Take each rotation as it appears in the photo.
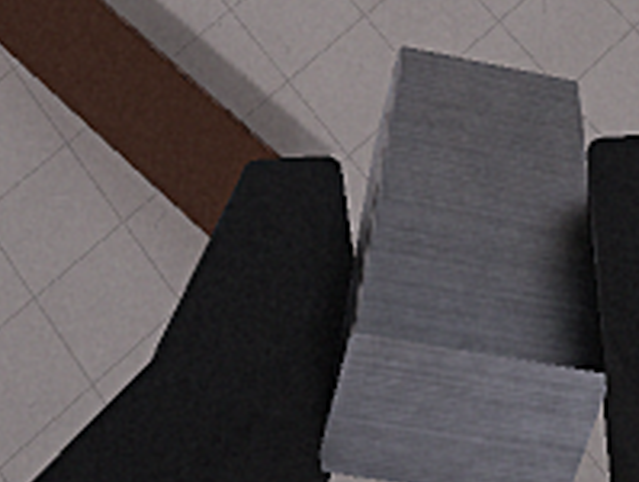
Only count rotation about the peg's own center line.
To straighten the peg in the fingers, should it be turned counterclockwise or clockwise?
Counterclockwise
